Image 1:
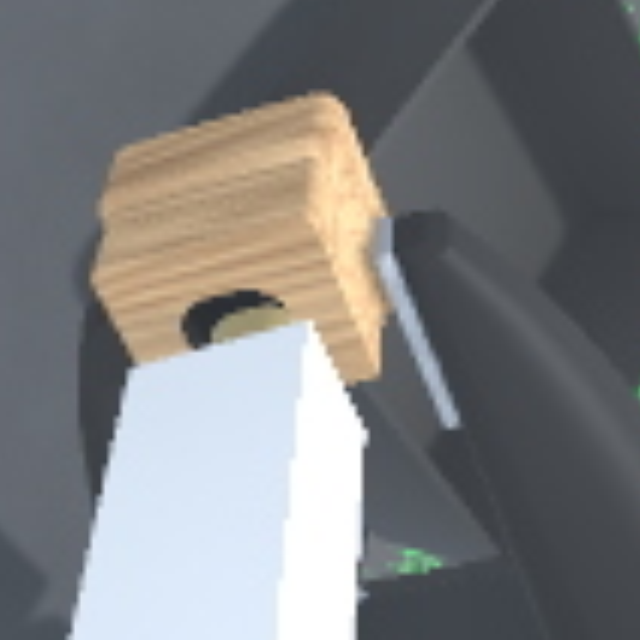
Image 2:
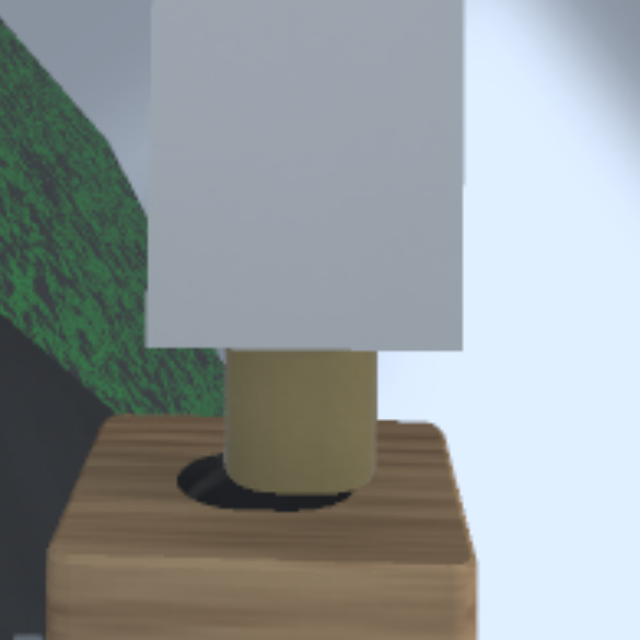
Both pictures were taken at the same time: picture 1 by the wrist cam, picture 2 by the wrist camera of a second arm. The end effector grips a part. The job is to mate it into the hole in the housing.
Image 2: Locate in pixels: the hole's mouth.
(267, 479)
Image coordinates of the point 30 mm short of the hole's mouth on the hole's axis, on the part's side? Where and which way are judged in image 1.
(203, 533)
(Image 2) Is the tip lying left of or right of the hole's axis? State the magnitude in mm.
2.2 mm right
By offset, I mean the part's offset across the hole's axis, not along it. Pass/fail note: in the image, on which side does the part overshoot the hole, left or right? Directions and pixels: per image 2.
Right
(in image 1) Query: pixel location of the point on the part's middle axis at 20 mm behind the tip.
(239, 466)
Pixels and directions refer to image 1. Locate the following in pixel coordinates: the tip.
(258, 334)
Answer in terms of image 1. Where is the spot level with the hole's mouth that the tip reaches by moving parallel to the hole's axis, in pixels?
(258, 328)
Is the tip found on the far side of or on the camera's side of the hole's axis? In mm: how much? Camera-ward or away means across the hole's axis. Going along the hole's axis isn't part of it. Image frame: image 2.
0.9 mm to the camera's side
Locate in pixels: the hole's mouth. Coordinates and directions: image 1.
(236, 327)
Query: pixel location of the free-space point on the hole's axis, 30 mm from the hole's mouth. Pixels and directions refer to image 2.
(271, 32)
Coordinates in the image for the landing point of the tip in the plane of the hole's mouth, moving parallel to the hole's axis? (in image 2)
(299, 486)
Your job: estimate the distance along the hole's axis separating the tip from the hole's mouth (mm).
1.0
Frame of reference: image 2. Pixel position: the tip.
(299, 470)
